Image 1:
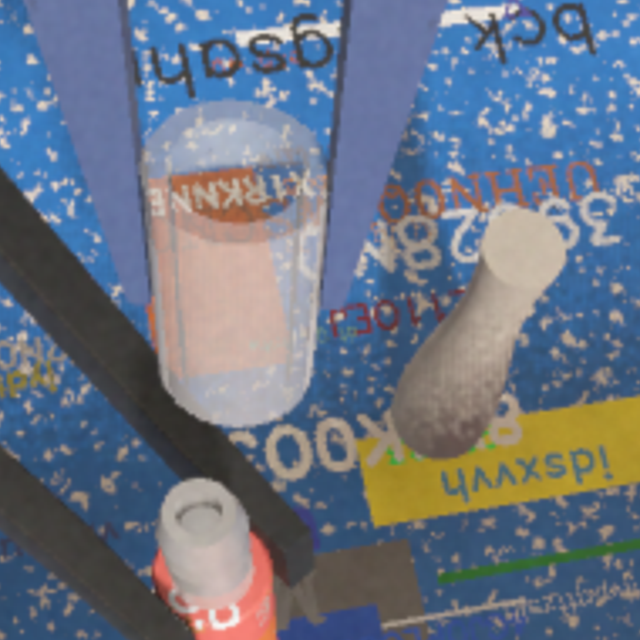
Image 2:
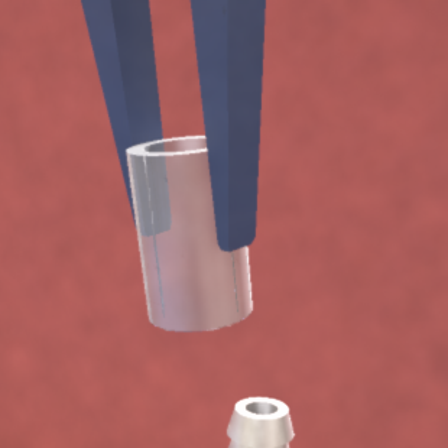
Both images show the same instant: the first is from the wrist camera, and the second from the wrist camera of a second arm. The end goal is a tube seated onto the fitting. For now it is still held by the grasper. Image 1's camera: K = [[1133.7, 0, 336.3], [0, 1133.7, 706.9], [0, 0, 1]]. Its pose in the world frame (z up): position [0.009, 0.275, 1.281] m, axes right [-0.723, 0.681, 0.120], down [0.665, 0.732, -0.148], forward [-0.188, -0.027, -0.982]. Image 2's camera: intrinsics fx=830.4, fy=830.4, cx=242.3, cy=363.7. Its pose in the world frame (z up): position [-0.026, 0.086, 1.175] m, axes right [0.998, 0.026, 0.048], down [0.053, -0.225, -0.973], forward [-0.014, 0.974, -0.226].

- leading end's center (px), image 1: (236, 364)
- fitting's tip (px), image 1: (199, 512)
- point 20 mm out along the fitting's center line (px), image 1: (183, 443)
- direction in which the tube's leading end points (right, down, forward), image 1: [-0.08, 0.36, 0.93]
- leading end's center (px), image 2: (200, 313)
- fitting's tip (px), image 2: (261, 408)
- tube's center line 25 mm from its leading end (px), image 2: (185, 173)
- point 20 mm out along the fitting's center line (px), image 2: (267, 308)
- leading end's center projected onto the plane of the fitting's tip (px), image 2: (198, 412)
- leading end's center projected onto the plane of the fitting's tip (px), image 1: (244, 439)

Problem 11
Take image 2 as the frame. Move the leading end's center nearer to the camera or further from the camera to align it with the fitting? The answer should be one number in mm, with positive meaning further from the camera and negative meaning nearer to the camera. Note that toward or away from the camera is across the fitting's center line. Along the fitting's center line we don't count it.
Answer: 3.5

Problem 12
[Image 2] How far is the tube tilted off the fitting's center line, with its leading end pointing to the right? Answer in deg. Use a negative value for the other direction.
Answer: 7.2

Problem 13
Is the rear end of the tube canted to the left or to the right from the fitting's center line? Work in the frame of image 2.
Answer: left

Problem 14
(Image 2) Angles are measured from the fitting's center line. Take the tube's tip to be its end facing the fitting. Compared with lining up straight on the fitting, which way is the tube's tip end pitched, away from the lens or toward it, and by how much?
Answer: Away from the lens, 2.8°

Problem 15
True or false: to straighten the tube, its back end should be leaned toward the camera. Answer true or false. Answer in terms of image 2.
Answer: false
